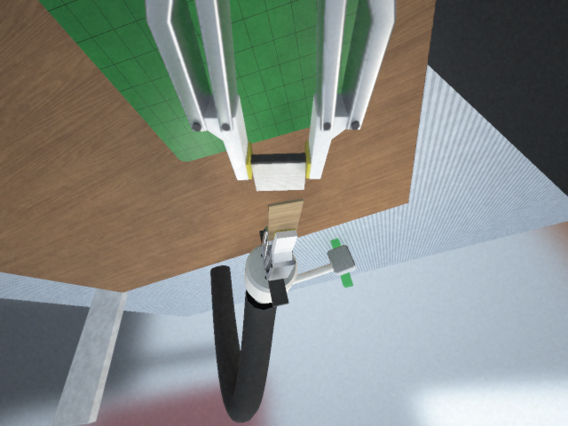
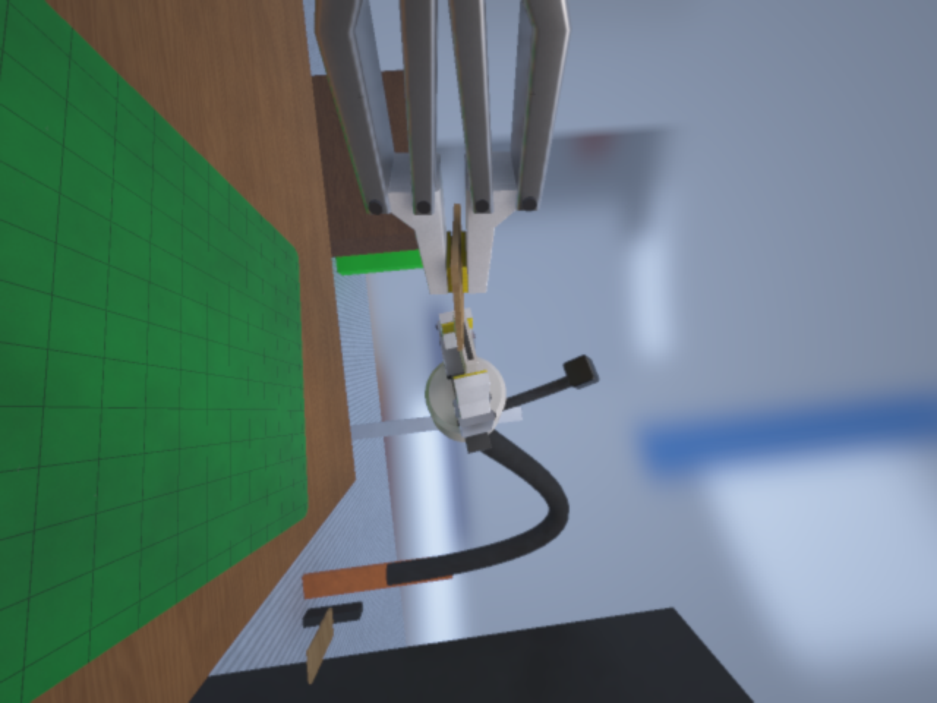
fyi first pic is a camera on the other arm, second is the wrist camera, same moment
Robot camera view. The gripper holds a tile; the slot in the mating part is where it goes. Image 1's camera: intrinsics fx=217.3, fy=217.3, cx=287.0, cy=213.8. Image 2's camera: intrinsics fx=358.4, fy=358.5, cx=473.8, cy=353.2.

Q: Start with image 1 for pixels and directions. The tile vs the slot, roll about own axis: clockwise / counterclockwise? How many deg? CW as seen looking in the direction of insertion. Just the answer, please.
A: clockwise, 14°
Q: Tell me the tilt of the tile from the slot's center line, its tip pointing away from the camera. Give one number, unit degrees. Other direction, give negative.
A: 0
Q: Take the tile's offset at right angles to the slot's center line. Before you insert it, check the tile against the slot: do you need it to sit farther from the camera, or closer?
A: Closer
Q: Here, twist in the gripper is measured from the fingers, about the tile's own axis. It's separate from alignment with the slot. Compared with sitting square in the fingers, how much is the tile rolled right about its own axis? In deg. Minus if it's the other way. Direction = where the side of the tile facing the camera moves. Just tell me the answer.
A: 3
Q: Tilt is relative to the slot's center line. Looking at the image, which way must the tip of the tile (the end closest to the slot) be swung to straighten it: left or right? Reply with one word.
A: left
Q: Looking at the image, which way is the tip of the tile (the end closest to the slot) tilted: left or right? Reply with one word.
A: right
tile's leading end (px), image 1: (286, 202)
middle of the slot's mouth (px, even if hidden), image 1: (280, 186)
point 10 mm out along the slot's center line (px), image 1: (280, 194)
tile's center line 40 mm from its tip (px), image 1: (283, 225)
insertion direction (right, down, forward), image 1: [-0.02, -0.55, -0.84]
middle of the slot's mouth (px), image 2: (464, 335)
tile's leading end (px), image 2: (461, 324)
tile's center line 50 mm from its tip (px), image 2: (457, 264)
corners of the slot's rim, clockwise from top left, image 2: (455, 312), (461, 311), (474, 359), (467, 360)
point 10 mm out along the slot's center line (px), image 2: (464, 328)
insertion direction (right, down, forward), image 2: [-0.02, 0.36, 0.93]
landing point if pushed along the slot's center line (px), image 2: (461, 342)
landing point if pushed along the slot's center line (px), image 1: (285, 183)
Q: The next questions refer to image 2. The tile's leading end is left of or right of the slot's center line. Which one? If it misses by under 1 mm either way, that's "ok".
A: left
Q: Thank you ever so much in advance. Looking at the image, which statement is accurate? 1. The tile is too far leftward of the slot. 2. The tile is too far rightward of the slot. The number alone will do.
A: 1
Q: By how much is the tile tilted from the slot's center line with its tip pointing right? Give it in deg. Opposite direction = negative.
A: 1
